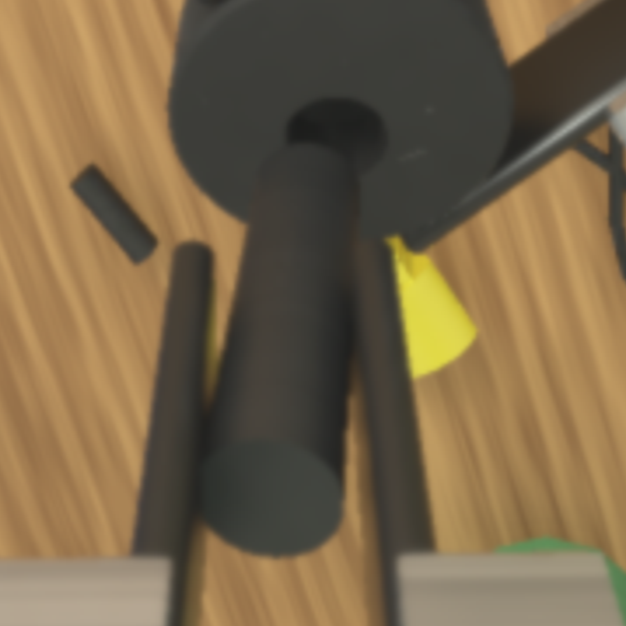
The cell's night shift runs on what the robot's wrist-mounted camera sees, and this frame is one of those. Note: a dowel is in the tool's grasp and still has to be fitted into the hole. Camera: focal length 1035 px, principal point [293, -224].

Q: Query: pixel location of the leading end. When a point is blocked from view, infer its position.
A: [307, 189]

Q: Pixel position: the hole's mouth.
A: [335, 140]

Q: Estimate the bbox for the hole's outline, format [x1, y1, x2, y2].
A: [282, 97, 388, 181]

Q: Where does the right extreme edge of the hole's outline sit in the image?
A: [388, 137]

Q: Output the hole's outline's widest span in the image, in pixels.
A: 106 px

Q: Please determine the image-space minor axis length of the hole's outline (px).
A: 84 px

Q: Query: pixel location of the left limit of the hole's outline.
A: [282, 142]

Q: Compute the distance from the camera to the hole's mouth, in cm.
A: 14.8 cm

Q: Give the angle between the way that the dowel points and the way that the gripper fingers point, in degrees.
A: 6 degrees

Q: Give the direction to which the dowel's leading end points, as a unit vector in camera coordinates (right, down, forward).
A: [0.09, -0.27, 0.96]

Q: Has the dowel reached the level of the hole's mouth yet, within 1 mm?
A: no

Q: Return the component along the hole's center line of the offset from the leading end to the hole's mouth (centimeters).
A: 1.08 cm

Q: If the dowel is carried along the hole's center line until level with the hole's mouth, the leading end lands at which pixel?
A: [305, 129]

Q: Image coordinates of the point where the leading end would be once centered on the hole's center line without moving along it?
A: [339, 200]

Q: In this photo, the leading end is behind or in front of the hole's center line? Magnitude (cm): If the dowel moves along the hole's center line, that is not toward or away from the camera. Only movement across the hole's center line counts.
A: in front, 0.20 cm

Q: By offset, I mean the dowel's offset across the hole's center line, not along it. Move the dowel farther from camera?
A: Yes

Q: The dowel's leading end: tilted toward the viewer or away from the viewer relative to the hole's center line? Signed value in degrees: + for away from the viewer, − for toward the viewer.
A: +6

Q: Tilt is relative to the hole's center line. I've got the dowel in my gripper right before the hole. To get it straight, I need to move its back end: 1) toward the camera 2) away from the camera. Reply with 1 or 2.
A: 2

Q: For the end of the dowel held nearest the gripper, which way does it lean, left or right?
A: left

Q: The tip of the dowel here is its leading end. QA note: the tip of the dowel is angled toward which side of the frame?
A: Right
